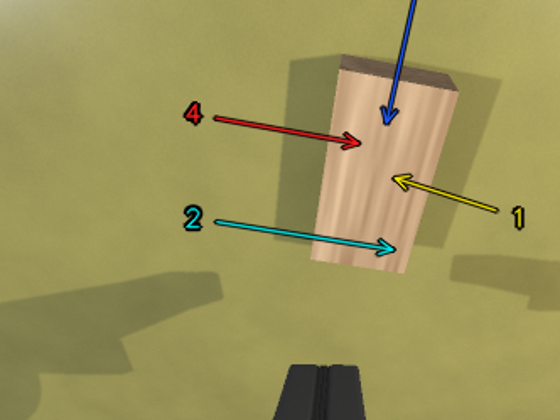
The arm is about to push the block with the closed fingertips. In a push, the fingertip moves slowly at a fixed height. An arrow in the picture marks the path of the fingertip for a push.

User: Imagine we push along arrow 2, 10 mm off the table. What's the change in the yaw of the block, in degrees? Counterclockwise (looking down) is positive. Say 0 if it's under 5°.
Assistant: 51
